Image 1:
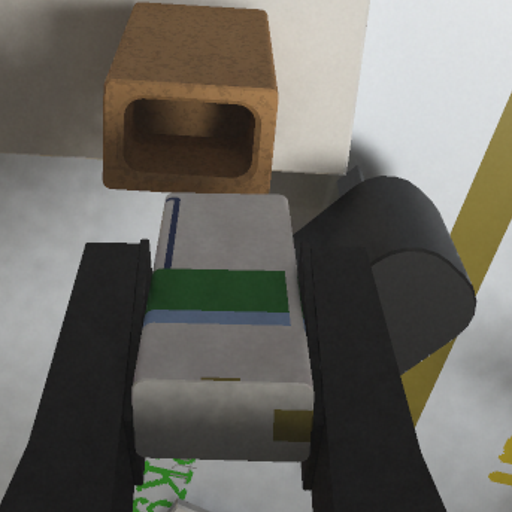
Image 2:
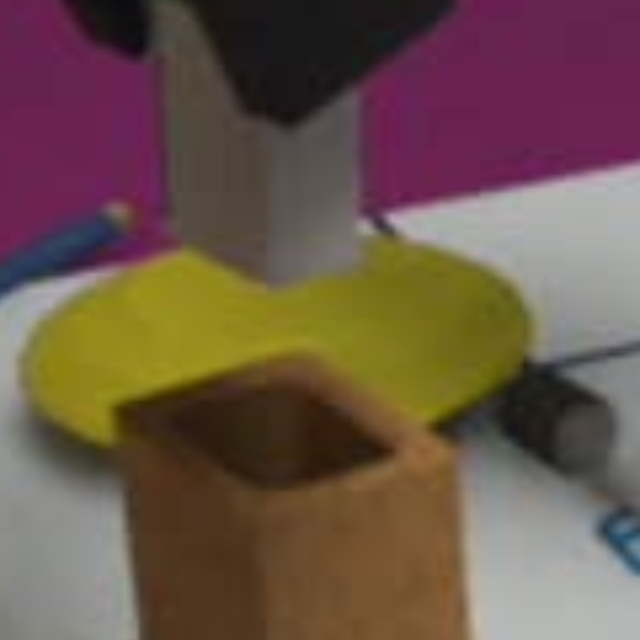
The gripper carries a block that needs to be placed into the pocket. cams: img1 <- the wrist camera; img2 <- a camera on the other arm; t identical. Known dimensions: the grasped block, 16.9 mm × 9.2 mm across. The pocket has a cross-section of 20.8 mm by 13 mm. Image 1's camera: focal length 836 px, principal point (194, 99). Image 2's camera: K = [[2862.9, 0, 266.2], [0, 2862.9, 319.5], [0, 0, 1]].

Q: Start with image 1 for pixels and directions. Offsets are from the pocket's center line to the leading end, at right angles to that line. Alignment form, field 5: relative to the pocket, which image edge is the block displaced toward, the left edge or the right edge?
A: Right edge

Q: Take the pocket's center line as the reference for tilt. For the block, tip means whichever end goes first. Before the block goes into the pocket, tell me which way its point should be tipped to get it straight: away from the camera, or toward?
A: Toward

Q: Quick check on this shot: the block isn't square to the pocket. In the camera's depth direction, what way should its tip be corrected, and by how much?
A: Toward the camera, 3°

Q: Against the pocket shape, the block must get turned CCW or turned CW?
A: CW

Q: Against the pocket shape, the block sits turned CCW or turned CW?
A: CCW

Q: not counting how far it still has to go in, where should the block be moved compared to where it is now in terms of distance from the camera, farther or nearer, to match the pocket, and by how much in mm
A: nearer, 3.2 mm
